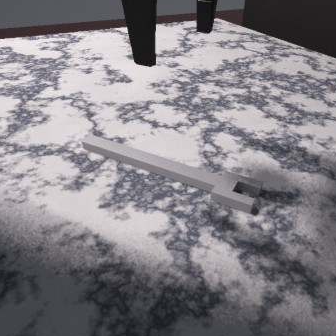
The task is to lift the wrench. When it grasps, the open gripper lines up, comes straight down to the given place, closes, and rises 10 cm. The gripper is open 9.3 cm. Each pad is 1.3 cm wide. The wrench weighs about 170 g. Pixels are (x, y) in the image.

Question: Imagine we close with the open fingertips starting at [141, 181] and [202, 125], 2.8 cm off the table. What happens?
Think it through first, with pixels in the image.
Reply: Way in: clear.
Between the pads: nothing. They close 2.0 cm short of it.
Answer: The fingers miss it, and close on air.
